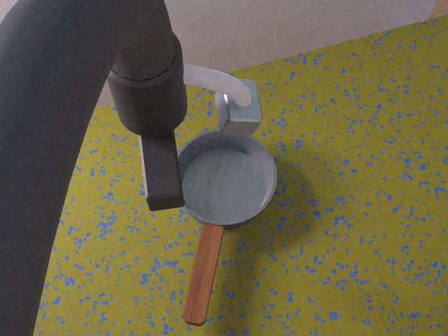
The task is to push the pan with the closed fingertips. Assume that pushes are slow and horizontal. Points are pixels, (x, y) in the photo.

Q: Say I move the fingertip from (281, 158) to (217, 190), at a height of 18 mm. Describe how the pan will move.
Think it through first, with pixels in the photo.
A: In the photo, it goes mostly left.
The center of mass is at (222, 191).
The push's line passes through the center of mass.
Pushing left, through the center of mass, slides it with almost no turn.
Answer: It slides along with almost no turn.
